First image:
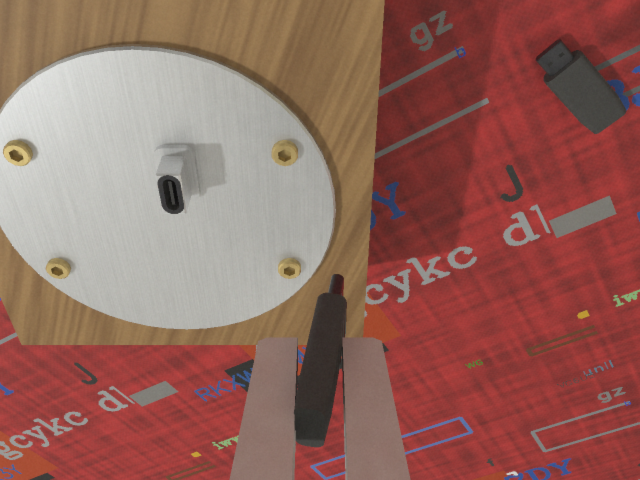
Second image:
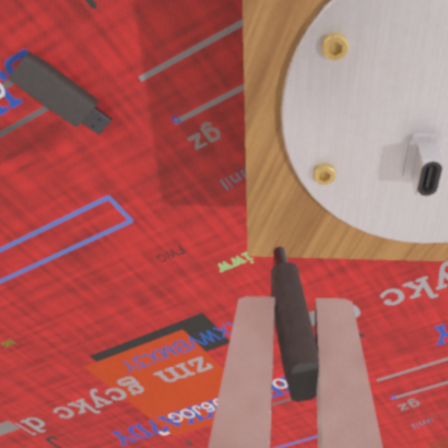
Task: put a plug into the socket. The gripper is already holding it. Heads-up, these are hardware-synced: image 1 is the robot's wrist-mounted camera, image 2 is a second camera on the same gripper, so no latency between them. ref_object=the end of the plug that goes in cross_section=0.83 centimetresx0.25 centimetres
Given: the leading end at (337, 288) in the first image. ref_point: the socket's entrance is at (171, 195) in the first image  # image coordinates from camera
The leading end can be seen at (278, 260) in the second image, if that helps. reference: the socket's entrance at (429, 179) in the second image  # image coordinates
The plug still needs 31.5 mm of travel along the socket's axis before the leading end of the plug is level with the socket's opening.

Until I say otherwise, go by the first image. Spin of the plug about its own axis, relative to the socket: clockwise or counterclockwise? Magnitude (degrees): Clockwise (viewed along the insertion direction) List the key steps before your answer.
Across its leading end, its midline runs from (331, 287) to (343, 288)
Matched to the socket, that would run from (331, 287) to (343, 288)
So it's rolled about 0°
=> 0°

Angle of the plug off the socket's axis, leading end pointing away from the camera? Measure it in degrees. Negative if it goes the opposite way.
-4

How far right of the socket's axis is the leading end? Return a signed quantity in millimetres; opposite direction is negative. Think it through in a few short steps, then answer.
Leading end at (337, 288), socket at (171, 195)
Gap along the axis ≈ 31.5 mm
Pushed straight in, it lands at (334, 195)
Its miss has a component of 162.1 px right
Scale that way ≈ 4.28 px/mm
Offset = 162.1 / 4.28 = 37.9 mm
=> 37.9

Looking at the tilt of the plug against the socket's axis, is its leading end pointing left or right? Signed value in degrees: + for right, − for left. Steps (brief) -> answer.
Leading end at (337, 288)
30 mm back along its center line: (311, 419)
If it were straight, that would be at (341, 417)
The difference has a component of 28.4 px left
At about 6.14 px/mm, that's 28.4 / 6.14 = 4.6 mm
Its back end leans asin(4.6 / 30) = 9° that way, so its leading end points right
=> 9

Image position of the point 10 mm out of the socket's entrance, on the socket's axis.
(162, 220)

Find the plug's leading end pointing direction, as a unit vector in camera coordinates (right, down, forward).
[0.16, -0.65, 0.74]

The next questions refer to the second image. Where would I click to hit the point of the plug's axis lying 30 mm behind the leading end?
(303, 374)

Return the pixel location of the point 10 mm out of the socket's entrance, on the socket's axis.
(436, 203)

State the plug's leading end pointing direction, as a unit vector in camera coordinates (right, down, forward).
[-0.16, -0.60, 0.78]

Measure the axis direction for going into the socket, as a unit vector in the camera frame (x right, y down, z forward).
[0.00, -0.63, 0.77]

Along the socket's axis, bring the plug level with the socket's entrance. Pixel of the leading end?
(281, 174)
